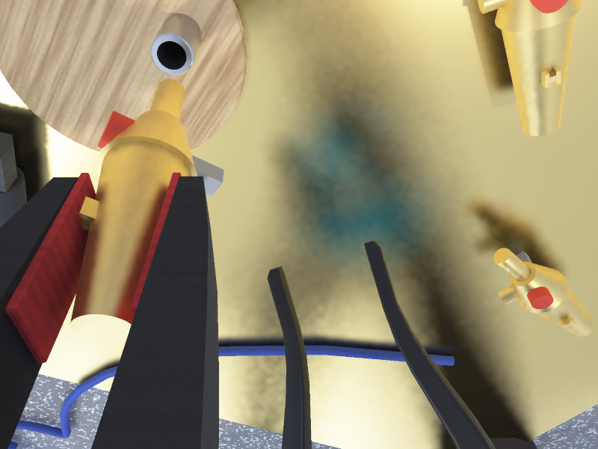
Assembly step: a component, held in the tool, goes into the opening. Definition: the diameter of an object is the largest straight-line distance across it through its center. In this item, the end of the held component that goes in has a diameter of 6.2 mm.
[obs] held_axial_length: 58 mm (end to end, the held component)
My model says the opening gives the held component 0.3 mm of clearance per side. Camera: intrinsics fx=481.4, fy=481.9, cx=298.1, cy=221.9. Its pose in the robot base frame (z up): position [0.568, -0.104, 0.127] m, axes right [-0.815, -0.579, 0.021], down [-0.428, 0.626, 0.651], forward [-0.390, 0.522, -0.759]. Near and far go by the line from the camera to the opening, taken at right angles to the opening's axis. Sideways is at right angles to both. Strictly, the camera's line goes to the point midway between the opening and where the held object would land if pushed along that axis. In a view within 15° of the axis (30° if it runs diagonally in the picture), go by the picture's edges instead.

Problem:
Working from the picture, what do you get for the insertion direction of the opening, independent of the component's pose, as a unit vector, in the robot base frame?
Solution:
[0.00, 0.00, -1.00]
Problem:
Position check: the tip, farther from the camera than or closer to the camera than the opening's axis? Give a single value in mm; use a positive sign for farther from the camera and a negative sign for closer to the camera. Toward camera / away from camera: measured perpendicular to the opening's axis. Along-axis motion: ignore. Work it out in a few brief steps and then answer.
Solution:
Tip at [171, 90], opening at [171, 55]
Gap along the axis ≈ 12.1 mm
Pushed straight in, it lands at [180, 67]
Its miss has a component of 6.8 px farther from the camera
Scale that way ≈ 3.94 px/mm
Offset = 6.8 / 3.94 = 1.7 mm
So: 1.7
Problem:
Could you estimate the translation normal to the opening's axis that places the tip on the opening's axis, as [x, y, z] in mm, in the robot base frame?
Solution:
[3.0, -1.5, 0.0]
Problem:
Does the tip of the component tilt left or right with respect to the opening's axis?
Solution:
Left
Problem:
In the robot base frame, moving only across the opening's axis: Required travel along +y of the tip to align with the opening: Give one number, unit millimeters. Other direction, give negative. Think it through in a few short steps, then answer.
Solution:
Move right ≈ -2.9 mm, along [-1.00, -0.09, 0.00]
Move farther from the camera ≈ -1.7 mm, along [-0.09, 1.00, 0.00]
y: -2.9 × -0.09 + -1.7 × 1.0 = -1.4 mm
So: -1.4
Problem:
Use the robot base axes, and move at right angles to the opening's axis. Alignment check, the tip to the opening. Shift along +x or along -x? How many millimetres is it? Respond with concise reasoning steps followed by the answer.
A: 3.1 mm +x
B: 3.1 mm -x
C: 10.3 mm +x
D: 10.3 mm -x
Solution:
Move right ≈ -2.9 mm, along [-1.00, -0.09, 0.00]
Move farther from the camera ≈ -1.7 mm, along [-0.09, 1.00, 0.00]
x: -2.9 × -1.0 + -1.7 × -0.09 = 3.1 mm
So: A
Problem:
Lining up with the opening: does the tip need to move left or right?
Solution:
Left
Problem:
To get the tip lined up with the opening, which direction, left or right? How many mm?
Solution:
Left, 2.9 mm
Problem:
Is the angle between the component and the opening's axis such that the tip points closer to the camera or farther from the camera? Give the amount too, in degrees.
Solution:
Closer, 8°
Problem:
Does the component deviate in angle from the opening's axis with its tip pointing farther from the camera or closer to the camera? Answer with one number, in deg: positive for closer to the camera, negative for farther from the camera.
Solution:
8
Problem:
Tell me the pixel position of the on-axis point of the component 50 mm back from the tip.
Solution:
[117, 285]
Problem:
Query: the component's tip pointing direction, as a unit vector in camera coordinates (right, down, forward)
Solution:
[-0.01, -0.76, 0.65]
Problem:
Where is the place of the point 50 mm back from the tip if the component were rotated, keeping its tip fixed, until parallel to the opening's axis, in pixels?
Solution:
[106, 251]
